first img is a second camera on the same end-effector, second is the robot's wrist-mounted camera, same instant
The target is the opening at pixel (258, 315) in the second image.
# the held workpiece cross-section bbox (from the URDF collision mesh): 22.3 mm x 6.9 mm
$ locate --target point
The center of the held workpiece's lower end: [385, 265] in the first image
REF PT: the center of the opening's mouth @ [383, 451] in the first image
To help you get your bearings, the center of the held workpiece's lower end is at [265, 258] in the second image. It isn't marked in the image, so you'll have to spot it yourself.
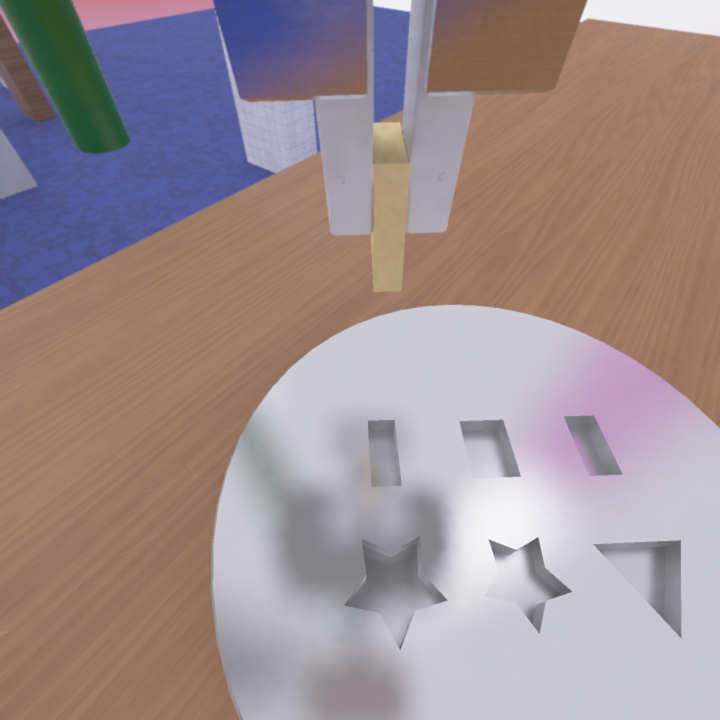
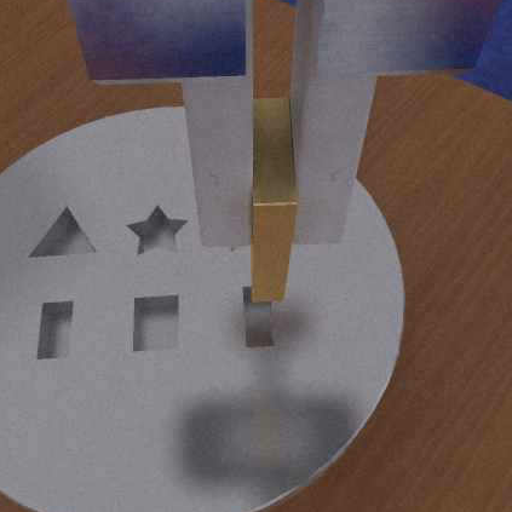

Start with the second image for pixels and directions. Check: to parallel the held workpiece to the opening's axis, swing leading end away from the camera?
No
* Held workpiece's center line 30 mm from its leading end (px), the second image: [272, 150]
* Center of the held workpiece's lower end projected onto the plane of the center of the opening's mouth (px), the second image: [265, 370]
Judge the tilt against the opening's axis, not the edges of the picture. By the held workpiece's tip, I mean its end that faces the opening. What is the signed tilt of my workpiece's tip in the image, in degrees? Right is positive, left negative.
-2°
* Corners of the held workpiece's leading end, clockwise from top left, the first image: [371, 242], [395, 242], [401, 291], [373, 292]
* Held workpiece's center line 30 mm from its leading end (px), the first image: [388, 143]
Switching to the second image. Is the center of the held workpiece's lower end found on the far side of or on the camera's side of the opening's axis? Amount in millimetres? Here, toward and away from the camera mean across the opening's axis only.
Camera's side, 22 mm
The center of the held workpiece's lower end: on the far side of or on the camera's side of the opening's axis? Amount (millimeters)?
Camera's side, 22 mm
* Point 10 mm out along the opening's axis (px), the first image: [385, 438]
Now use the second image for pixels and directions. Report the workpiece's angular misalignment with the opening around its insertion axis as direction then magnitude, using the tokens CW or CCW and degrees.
CW 2
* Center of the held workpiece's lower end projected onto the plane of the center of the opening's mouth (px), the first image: [376, 399]
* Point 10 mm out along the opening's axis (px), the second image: [257, 301]
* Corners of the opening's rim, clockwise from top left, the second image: [242, 287], [269, 285], [274, 345], [246, 347]
